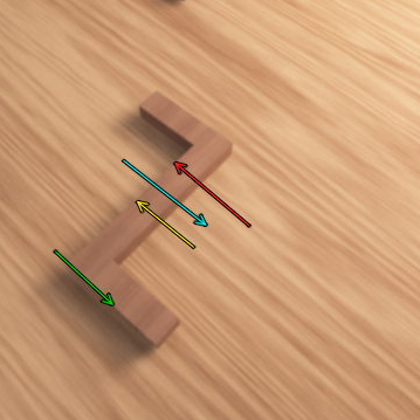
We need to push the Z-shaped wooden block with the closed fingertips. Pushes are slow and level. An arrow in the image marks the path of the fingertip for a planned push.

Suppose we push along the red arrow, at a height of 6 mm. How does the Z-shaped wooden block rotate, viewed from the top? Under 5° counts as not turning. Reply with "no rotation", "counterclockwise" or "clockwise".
counterclockwise
